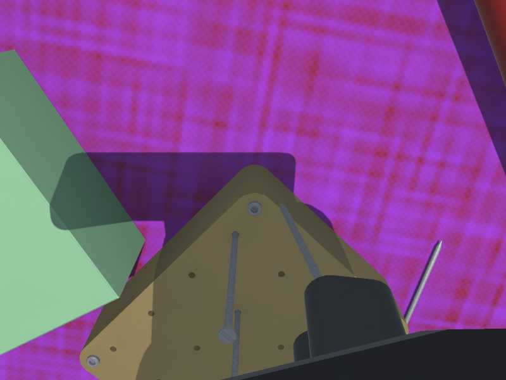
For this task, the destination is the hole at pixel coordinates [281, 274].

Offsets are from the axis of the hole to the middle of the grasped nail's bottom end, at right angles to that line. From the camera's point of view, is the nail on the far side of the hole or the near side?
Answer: The near side
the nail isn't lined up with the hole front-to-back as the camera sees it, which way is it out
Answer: forward, toward the camera
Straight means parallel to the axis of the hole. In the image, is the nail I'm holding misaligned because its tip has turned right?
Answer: No
